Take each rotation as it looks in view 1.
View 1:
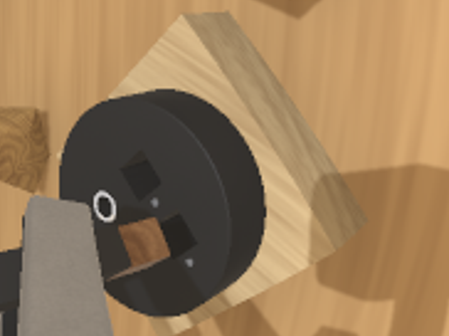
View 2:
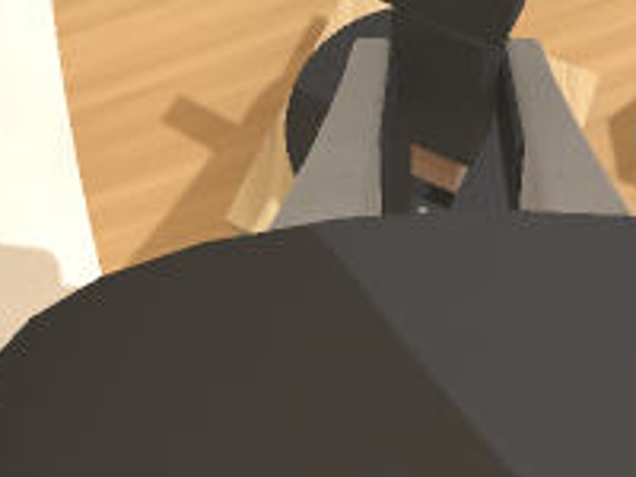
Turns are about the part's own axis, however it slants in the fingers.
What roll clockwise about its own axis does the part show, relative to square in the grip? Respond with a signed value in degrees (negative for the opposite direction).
26
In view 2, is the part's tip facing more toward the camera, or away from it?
Away
